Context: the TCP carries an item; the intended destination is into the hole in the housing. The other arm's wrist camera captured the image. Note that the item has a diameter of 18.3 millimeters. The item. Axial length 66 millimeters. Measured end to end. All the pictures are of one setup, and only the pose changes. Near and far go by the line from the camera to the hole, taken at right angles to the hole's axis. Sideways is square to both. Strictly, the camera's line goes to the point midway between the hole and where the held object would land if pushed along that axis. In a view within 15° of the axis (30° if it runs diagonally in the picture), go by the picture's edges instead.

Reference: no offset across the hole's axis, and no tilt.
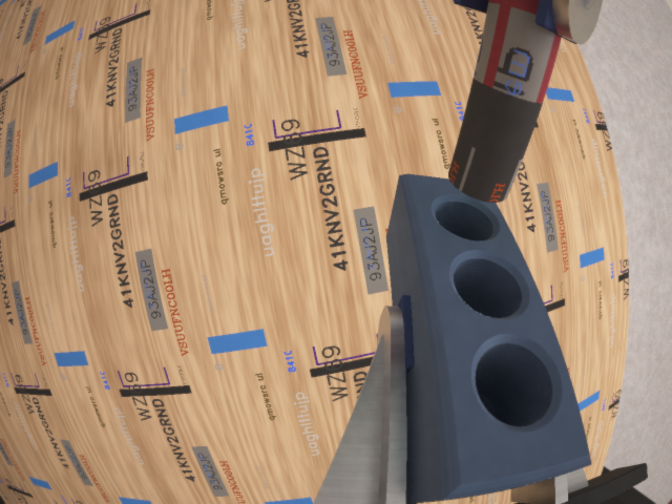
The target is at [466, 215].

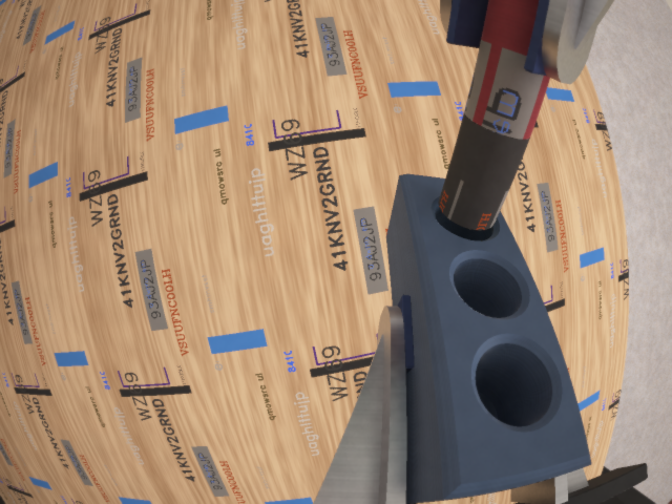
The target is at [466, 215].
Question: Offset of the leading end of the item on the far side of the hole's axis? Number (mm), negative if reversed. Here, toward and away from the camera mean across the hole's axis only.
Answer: -0.2

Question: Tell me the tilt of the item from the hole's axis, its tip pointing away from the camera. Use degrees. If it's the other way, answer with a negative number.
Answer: 0
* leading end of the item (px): [466, 211]

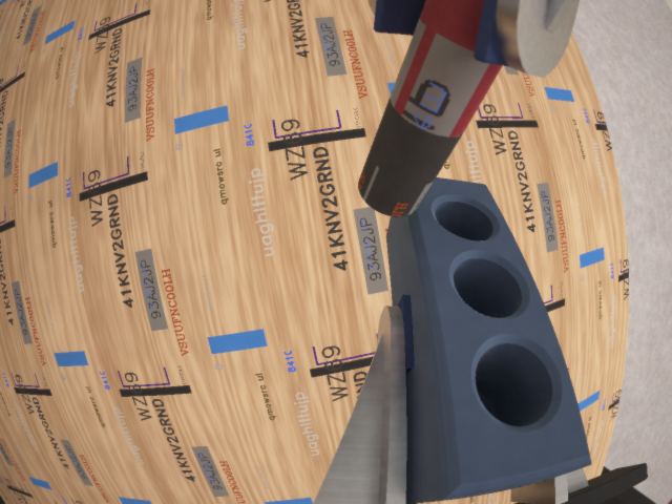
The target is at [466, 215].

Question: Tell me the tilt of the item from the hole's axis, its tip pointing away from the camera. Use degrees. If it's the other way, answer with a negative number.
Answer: 11
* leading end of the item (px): [388, 191]

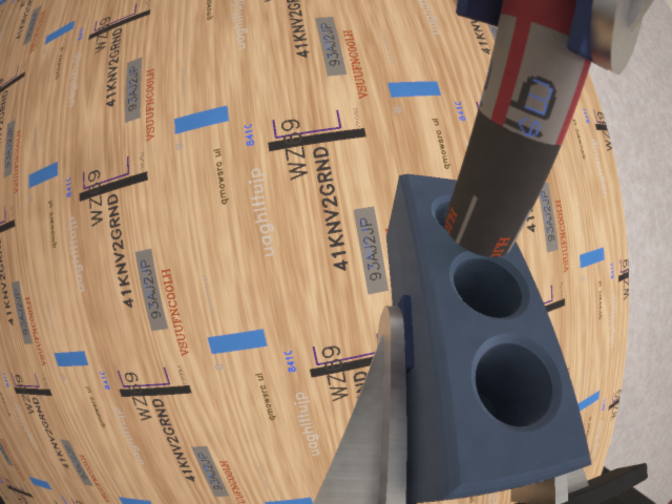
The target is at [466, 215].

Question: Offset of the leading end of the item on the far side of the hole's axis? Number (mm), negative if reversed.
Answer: -17.5

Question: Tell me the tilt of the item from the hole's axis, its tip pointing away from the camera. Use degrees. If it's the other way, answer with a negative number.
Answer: 0
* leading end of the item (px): [478, 231]

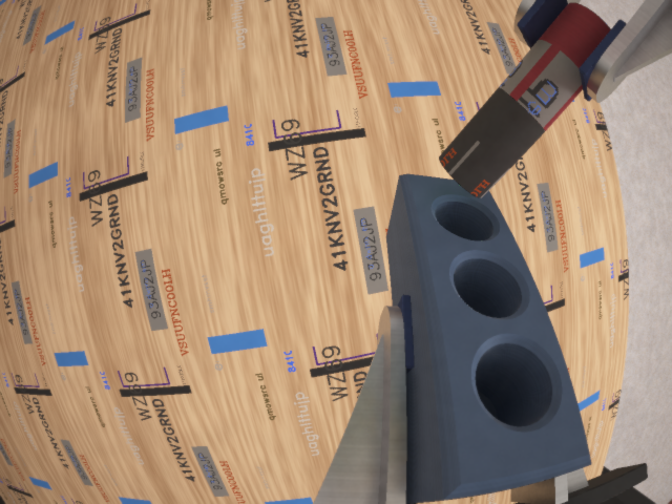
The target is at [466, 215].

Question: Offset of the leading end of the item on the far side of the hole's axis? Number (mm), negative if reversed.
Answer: 7.2
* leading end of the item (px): [460, 177]

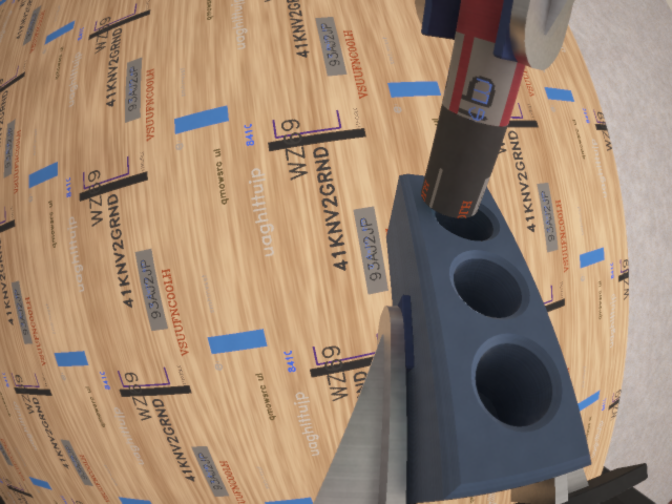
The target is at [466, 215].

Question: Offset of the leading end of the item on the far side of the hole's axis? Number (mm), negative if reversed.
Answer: 1.2

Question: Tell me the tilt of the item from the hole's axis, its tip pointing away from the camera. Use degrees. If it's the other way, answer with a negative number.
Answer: 0
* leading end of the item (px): [449, 200]

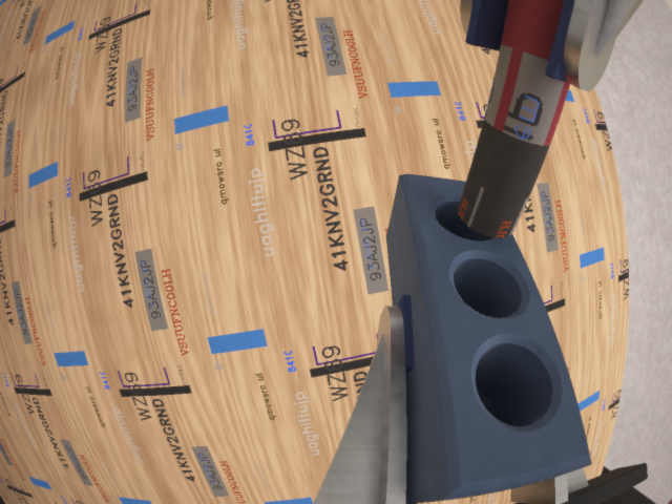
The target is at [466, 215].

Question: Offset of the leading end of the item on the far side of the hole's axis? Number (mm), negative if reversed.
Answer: -0.7

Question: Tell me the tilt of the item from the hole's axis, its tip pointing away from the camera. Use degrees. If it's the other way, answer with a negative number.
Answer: 0
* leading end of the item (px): [486, 218]

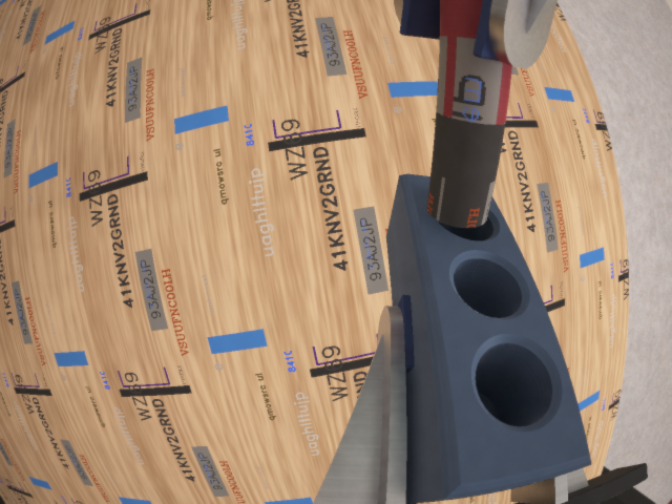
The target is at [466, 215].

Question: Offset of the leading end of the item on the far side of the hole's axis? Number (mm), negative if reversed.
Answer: -3.1

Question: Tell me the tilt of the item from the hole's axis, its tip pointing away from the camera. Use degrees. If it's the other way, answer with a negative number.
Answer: -4
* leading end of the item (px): [456, 212]
